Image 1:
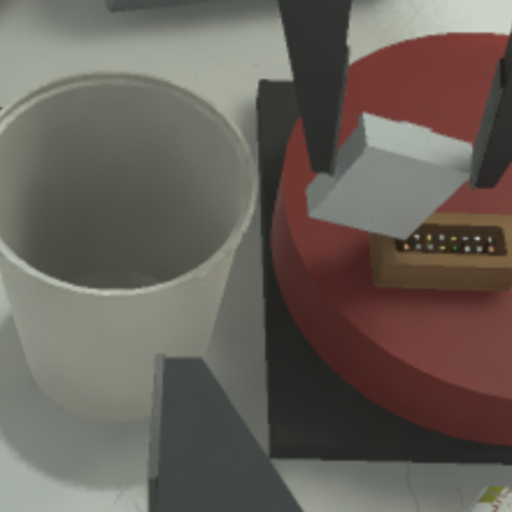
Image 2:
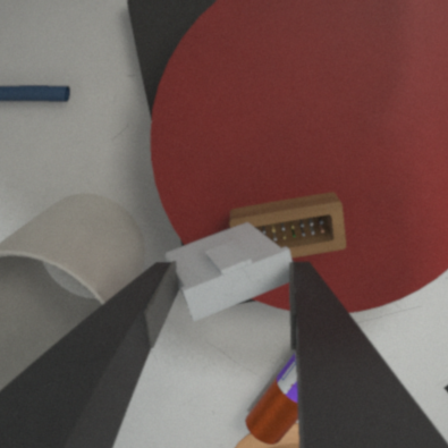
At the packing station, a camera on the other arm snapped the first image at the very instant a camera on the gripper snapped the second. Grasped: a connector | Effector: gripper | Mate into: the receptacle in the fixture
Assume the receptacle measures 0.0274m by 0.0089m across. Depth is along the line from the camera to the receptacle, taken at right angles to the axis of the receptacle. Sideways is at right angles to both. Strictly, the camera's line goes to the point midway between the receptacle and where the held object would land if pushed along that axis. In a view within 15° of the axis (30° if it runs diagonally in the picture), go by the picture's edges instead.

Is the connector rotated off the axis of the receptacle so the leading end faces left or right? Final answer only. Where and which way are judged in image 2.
Left
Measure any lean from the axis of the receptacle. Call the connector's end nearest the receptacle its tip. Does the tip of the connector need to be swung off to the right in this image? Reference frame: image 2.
Yes.
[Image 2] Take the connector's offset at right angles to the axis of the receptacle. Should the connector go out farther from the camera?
No
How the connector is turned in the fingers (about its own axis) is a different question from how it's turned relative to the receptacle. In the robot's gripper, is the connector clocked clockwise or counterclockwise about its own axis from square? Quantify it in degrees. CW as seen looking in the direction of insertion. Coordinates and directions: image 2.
Counterclockwise, 12 degrees
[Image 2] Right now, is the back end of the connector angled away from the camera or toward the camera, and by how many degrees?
Toward the camera, 2 degrees
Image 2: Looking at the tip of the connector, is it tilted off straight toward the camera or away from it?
Away
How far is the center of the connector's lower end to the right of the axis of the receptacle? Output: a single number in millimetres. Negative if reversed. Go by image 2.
-24.0
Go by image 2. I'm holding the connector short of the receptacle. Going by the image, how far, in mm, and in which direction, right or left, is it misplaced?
24.0 mm, left
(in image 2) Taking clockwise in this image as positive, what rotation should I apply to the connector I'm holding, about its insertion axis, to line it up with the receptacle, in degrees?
+3°
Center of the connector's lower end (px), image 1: [356, 214]
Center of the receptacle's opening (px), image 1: [449, 239]
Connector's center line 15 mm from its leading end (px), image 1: [391, 176]
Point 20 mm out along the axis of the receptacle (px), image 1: [474, 185]
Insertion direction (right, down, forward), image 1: [-0.05, 0.46, 0.89]
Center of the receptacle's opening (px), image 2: [289, 234]
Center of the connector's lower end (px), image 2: [210, 249]
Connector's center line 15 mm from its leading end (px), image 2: [226, 267]
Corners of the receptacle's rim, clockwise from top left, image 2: [242, 228], [331, 213], [334, 240], [247, 255]
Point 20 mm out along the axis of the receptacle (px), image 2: [296, 262]
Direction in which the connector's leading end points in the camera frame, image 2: [-0.42, -0.40, 0.81]
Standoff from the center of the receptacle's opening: 5.5 mm
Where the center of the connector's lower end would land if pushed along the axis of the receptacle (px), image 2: [211, 242]
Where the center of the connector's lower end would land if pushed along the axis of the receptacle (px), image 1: [351, 229]
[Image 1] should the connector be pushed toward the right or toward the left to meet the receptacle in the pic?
toward the right
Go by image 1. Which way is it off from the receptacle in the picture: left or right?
Left
